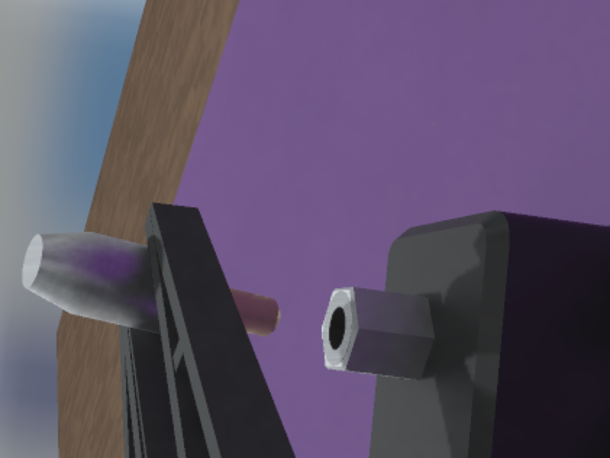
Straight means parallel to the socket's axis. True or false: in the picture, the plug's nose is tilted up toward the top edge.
False
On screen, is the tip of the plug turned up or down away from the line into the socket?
down
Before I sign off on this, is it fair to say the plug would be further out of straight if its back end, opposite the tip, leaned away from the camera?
No
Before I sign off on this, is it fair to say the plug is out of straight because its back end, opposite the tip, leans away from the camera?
No
